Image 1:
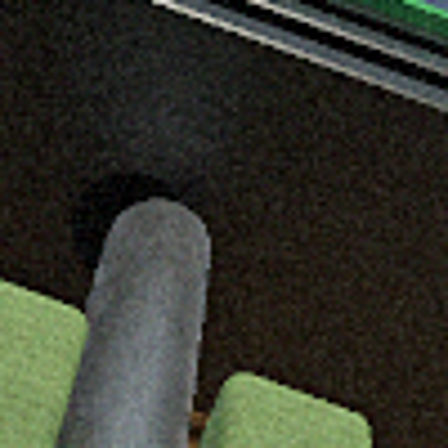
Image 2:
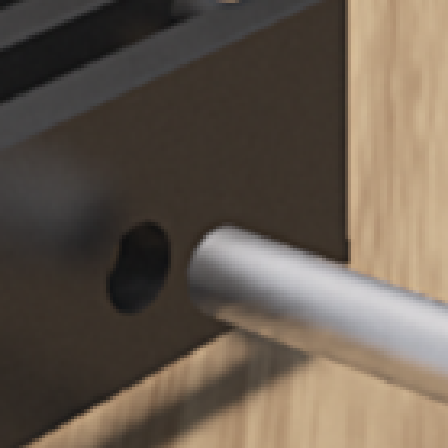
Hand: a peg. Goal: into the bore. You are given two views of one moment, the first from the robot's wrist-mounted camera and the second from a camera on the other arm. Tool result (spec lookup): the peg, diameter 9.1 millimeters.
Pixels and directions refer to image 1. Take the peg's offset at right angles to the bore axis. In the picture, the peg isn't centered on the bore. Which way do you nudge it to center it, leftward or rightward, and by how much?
Leftward, 2.8 mm
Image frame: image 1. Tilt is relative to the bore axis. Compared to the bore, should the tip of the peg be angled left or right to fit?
Left.
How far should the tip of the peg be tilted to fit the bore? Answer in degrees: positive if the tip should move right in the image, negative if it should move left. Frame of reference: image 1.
-2°
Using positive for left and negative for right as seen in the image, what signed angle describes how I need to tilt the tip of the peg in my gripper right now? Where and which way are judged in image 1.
2°
